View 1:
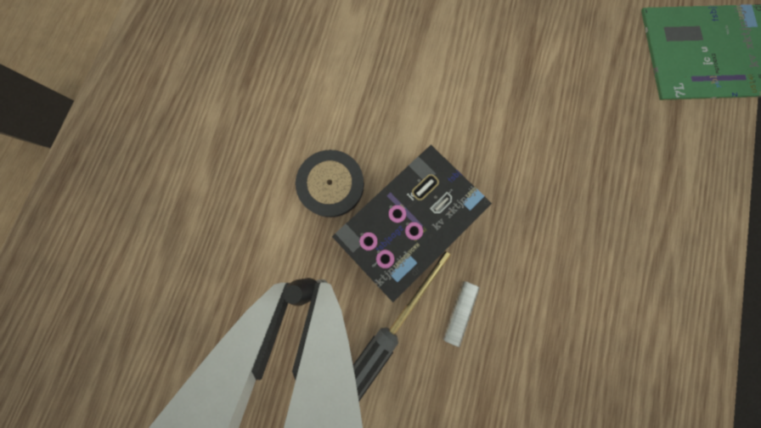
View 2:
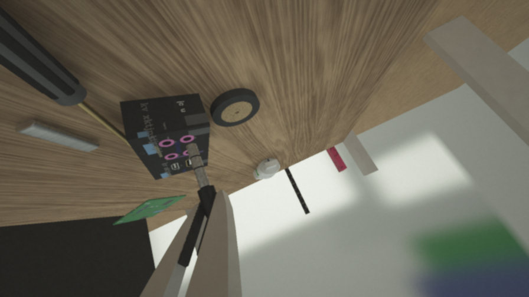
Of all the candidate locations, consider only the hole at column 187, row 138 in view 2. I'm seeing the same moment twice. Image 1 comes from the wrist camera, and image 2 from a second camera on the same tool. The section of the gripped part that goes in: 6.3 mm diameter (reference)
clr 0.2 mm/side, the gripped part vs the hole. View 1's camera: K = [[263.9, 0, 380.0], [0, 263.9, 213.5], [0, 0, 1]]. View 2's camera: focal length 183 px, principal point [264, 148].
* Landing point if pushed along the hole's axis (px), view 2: [181, 114]
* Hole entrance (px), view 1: [368, 241]
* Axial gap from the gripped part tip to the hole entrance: 24 mm

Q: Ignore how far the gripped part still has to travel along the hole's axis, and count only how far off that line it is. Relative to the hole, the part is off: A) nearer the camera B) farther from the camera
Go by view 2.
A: A

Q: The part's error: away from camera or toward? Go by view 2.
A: Toward the camera.
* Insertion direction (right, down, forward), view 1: [0.00, 0.15, 0.99]
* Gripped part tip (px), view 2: [190, 144]
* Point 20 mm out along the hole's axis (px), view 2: [193, 160]
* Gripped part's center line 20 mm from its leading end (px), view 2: [200, 173]

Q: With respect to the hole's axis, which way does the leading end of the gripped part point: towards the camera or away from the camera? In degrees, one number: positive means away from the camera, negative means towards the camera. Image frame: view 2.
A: -2

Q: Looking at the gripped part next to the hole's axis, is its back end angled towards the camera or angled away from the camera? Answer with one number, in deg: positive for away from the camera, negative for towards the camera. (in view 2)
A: 2
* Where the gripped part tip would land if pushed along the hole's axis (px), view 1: [330, 280]
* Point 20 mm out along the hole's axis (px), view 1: [367, 239]
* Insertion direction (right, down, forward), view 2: [-0.39, -0.86, 0.32]
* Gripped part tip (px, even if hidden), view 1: [322, 284]
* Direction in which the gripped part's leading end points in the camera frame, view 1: [-0.01, 0.20, 0.98]
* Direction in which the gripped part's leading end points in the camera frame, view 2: [-0.40, -0.87, 0.27]
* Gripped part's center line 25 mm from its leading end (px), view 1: [310, 288]
